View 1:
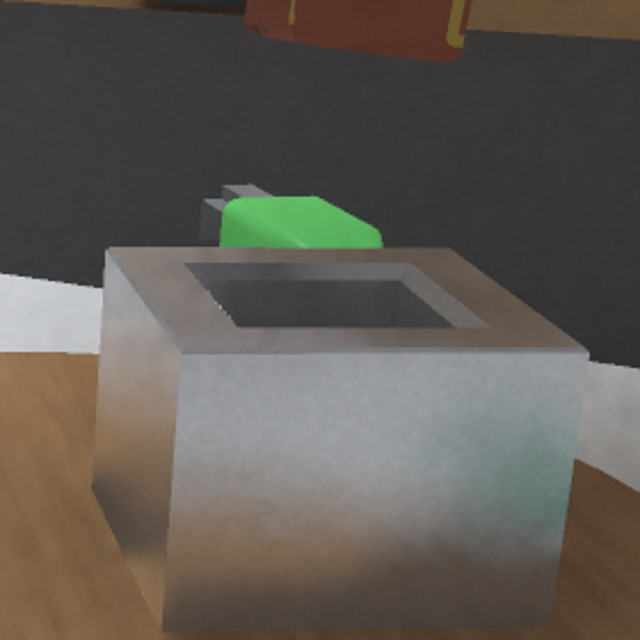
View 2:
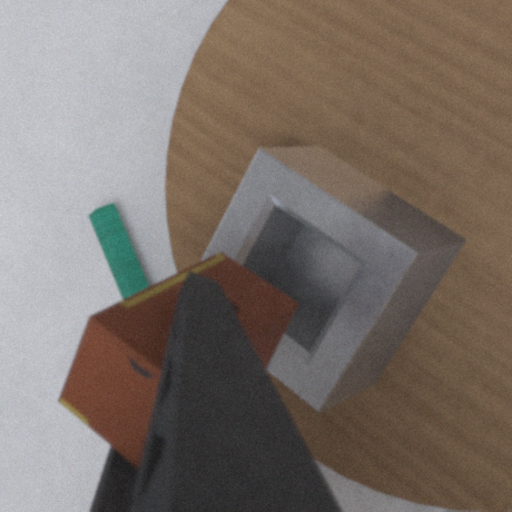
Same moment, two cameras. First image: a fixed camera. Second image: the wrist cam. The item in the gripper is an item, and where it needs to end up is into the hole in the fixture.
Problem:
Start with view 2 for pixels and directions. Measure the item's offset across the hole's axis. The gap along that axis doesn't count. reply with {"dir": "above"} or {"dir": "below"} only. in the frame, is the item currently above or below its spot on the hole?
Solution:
{"dir": "below"}
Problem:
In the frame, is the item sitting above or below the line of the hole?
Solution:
Below
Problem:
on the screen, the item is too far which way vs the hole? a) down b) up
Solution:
a
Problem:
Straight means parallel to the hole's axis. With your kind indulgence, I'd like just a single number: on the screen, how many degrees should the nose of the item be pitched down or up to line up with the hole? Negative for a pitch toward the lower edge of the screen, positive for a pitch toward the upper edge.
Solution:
-8°
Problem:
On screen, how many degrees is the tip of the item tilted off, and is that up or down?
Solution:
8°, up
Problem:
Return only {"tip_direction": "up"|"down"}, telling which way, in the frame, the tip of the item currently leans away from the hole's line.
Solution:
{"tip_direction": "up"}
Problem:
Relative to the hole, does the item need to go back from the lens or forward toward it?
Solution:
Back from the lens, 2.3 mm.
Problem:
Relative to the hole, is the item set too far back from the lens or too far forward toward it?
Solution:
Too far forward toward the lens, 2.3 mm.
